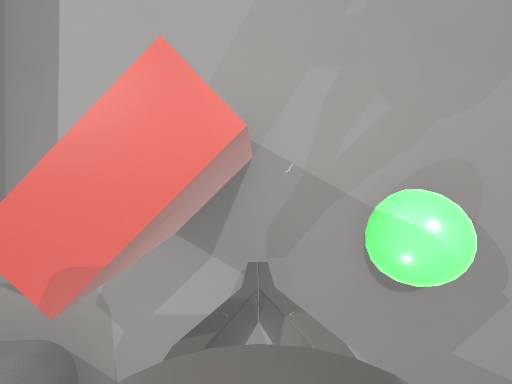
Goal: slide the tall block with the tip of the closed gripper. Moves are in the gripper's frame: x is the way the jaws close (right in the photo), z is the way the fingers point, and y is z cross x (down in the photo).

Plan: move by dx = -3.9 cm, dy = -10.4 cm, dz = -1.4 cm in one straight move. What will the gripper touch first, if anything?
The tall block
